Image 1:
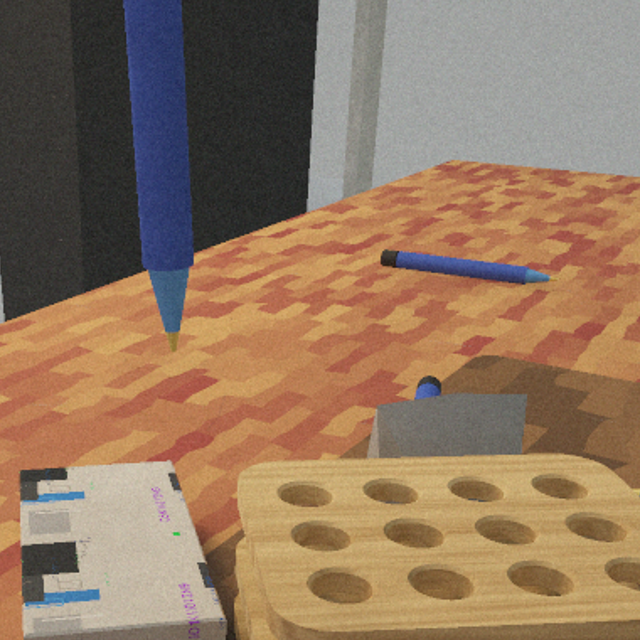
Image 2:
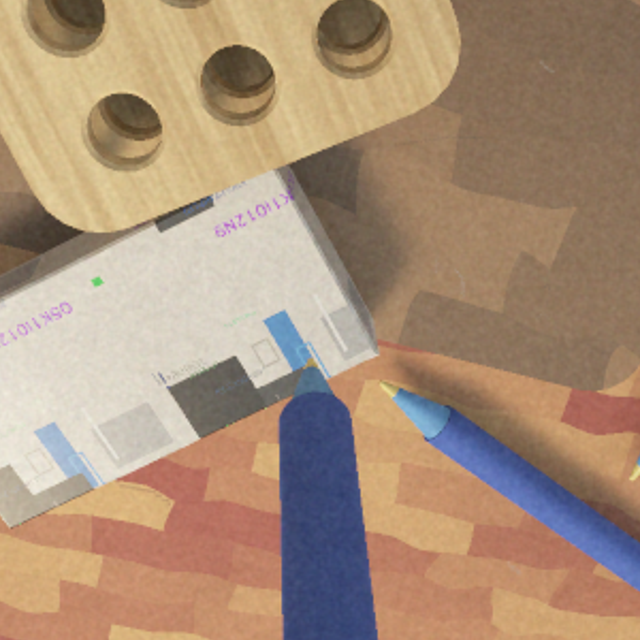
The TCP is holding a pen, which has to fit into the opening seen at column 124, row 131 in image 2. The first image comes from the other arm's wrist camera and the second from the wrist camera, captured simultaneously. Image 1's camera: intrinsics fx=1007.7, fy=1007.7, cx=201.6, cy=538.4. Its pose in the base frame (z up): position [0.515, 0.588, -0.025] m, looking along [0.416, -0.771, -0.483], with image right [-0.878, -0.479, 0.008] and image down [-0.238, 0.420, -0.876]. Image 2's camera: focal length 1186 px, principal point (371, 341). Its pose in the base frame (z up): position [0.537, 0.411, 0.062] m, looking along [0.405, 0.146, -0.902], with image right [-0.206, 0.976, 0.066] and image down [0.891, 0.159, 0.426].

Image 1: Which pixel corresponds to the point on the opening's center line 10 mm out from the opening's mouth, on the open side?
(309, 453)
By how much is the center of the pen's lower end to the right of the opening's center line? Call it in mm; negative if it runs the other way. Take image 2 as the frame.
33
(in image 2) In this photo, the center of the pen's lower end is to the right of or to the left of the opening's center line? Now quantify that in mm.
Right, 33 mm
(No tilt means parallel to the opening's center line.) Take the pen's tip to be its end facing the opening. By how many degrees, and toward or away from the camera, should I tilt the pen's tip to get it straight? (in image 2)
3 degrees, away from the camera.
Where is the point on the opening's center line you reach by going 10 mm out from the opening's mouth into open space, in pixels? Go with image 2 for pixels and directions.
(116, 148)
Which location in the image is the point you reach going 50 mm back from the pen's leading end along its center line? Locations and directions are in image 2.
(327, 596)
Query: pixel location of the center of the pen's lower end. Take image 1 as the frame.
(173, 351)
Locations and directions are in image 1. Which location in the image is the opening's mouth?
(306, 493)
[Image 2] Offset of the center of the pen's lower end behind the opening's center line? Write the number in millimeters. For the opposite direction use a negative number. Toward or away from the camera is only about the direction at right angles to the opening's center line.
16
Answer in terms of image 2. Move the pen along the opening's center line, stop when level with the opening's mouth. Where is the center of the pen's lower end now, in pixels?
(306, 256)
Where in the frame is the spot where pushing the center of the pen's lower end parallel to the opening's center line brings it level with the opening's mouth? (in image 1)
(174, 537)
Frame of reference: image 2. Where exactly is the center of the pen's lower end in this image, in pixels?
(310, 360)
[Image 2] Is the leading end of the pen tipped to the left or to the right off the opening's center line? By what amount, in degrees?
Left, 1°
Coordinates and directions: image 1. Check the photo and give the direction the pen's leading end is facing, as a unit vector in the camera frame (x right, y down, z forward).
[0.04, 0.88, 0.48]
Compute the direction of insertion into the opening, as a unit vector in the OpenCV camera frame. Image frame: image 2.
[-0.07, -0.43, 0.90]
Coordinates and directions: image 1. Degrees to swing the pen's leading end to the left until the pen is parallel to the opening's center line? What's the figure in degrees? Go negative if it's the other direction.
3
